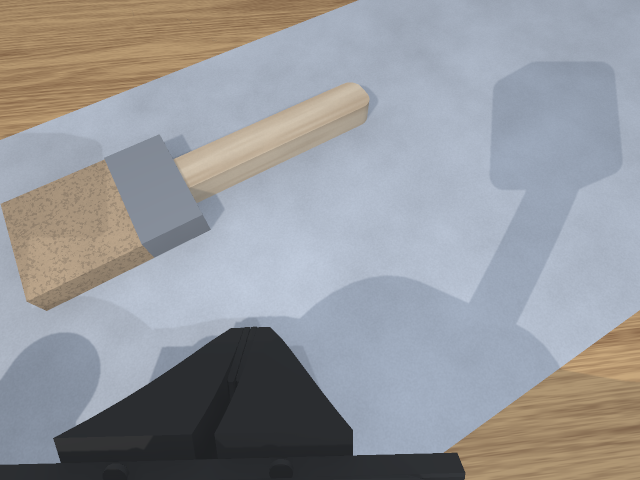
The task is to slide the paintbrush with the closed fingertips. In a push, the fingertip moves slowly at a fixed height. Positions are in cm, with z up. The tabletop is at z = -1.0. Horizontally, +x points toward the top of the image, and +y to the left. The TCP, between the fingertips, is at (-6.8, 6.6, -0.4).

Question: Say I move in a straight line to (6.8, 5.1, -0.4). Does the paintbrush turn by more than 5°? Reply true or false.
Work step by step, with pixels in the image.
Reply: The push goes from (251, 335) to (300, 75).
In the image, it goes mostly up.
The center of mass is at (174, 185).
The push's line passes right of the center of mass.
Pushing up, right of the center of mass, turns it counterclockwise.
Answer: true
